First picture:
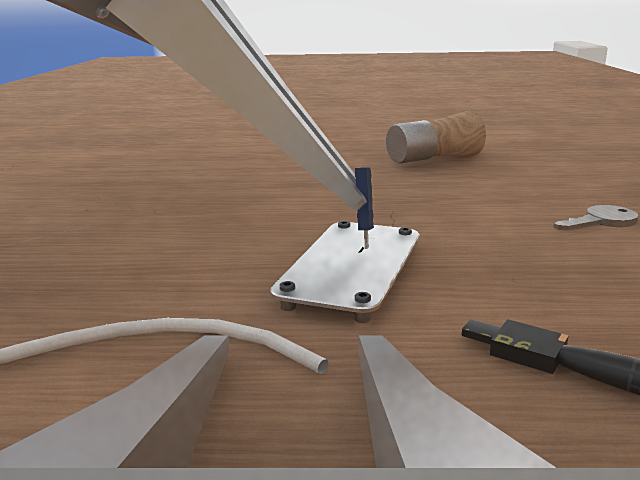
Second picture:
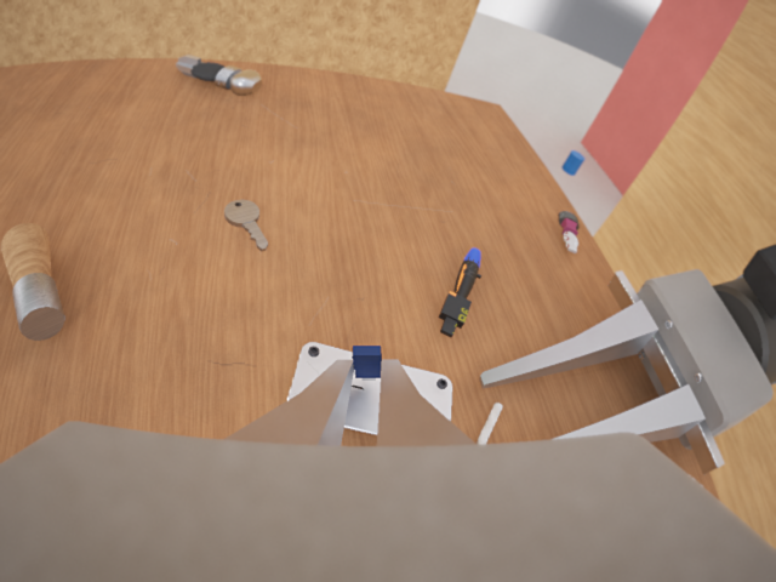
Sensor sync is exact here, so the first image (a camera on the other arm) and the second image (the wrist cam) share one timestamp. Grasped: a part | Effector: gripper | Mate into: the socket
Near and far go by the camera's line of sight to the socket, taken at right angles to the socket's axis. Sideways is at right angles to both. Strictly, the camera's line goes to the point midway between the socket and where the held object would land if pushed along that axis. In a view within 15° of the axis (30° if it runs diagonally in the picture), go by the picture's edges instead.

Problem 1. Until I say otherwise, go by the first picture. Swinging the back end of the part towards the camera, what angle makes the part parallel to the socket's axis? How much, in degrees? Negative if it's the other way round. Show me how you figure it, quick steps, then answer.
If it were straight, the part would be seen about 67° from end-on
It's seen about 84° from end-on
Its back end leans 84 - 67 = 17° farther from the camera, so its lower end points closer to the camera
=> 17

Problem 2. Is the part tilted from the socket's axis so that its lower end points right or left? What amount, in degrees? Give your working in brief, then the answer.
Lower end at [367, 248]
20 mm back along its center line: [364, 191]
If it were straight, that would be at [367, 193]
The difference has a component of 3.7 px left
At about 2.92 px/mm, that's 3.7 / 2.92 = 1.3 mm
Its back end leans asin(1.3 / 20) = 4° that way, so its lower end points right
=> Right, 4°

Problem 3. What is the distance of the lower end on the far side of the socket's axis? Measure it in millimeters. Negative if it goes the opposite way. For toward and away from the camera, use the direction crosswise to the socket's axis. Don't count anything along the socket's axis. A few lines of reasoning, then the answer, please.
The first picture: lower end at [367, 248], socket at [361, 250]
The second picture: lower end at [369, 380], socket at [357, 387]
Let g be the gap along the axis, d the offset away from the first picture's camera, and s the offset to the right in the first picture
s ≈ 1.9 mm
In the first picture it looks 0.7 mm out along the axis: 0.92 g + 0.39 d = 0.7
In the second picture it looks 3.1 mm across the axis (right is positive): -0.87 d - 0.49 s = 3.1
Solving: g = 2.7 mm, d = -4.6 mm
=> -4.6
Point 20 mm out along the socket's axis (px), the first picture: [362, 196]
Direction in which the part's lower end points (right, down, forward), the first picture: [0.06, 0.99, 0.09]
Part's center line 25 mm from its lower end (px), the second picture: [366, 353]
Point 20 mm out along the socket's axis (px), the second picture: [368, 363]
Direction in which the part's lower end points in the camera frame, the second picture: [0.00, 0.56, 0.83]
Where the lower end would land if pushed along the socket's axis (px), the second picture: [367, 383]
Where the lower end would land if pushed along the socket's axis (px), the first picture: [367, 255]

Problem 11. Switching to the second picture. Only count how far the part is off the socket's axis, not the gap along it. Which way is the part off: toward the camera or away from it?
Away from the camera, 4.0 mm.
